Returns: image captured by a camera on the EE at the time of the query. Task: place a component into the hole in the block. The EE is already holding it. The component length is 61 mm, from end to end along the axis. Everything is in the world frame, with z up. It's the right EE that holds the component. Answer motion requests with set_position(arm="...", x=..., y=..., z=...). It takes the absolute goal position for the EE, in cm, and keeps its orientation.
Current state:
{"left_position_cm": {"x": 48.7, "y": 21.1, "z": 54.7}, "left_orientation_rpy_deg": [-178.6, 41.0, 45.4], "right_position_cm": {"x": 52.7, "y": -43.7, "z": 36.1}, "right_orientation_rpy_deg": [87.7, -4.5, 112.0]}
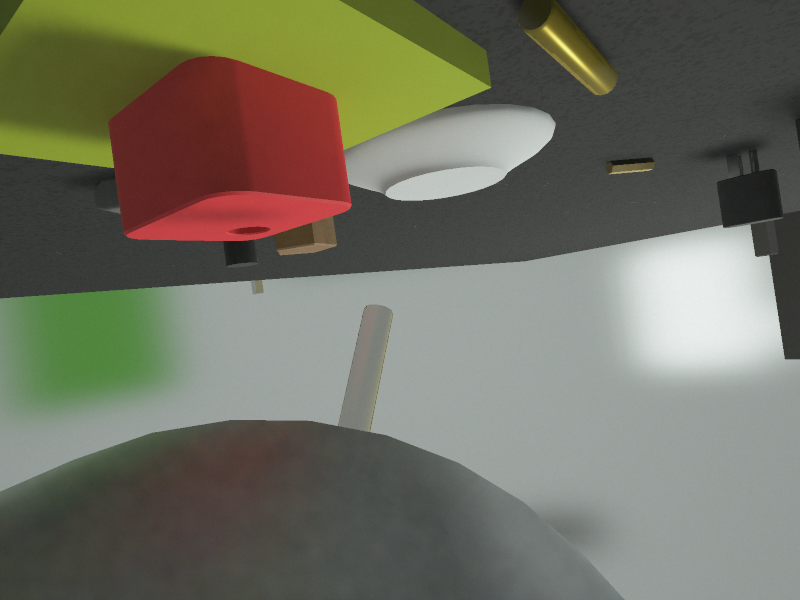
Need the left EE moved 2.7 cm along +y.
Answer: set_position(arm="left", x=48.7, y=23.8, z=54.7)
